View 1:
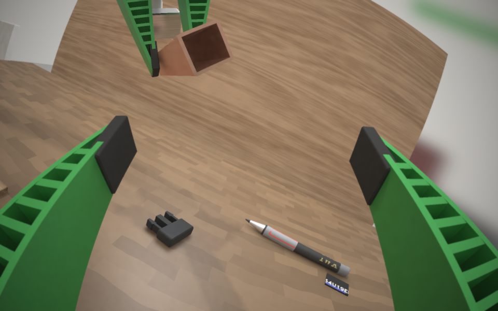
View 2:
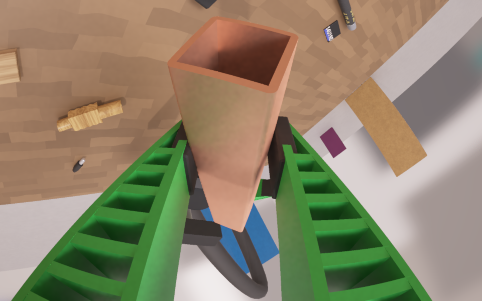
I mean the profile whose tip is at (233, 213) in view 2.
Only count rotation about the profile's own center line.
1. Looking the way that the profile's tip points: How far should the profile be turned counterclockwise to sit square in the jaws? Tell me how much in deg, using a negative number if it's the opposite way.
+19

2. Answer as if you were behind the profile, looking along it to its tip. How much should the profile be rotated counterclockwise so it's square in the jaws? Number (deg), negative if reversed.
+19

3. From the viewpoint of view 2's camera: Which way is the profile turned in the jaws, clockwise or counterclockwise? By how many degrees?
19 degrees clockwise

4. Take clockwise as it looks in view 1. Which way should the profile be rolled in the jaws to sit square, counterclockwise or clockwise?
clockwise
